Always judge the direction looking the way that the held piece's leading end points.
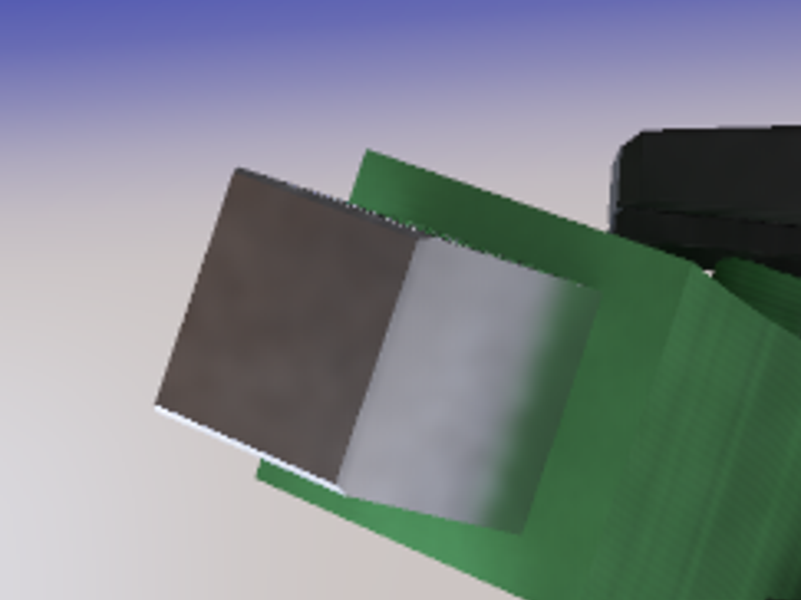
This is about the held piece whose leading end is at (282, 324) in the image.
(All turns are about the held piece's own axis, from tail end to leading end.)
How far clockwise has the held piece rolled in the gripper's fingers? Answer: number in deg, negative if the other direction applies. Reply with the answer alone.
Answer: -18
